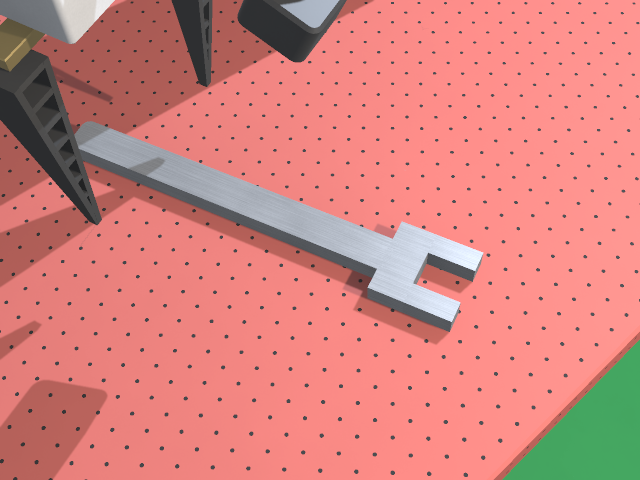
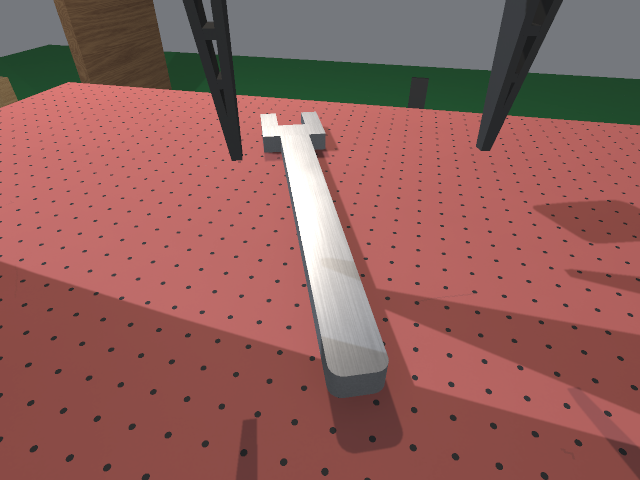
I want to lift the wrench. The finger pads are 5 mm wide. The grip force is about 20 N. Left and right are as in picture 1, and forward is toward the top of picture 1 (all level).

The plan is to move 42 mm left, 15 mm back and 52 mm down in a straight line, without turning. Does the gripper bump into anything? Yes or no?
Yes
